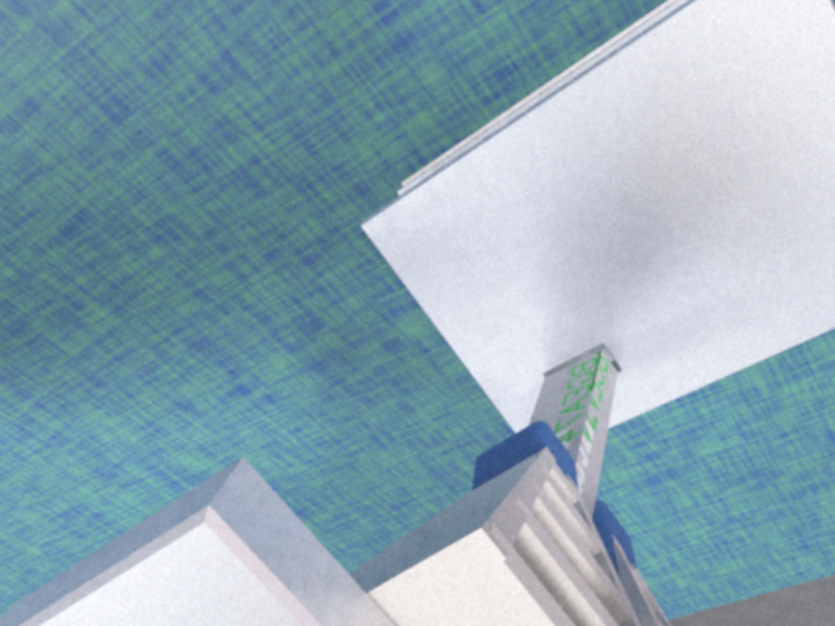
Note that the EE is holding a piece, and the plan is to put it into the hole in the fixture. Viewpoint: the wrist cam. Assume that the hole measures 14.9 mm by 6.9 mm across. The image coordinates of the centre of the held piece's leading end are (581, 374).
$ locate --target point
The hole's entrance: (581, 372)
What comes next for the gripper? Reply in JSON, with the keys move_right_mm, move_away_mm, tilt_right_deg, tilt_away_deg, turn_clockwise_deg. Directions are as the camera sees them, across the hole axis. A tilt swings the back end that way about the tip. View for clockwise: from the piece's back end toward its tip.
{"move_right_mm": 0.0, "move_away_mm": 0.0, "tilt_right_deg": 0, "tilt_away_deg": 0, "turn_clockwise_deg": 0}

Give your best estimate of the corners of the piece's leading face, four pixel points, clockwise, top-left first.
(548, 377), (601, 351), (615, 371), (561, 396)

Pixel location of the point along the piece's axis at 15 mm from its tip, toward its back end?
(571, 413)

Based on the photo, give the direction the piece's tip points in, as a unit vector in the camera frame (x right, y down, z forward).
[0.20, -0.47, 0.86]

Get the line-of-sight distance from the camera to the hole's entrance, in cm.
16.5 cm

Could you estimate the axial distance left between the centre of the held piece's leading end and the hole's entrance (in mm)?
1.0

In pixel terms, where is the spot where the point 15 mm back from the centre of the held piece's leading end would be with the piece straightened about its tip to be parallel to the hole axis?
(570, 413)

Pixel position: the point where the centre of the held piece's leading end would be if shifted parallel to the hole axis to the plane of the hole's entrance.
(581, 372)
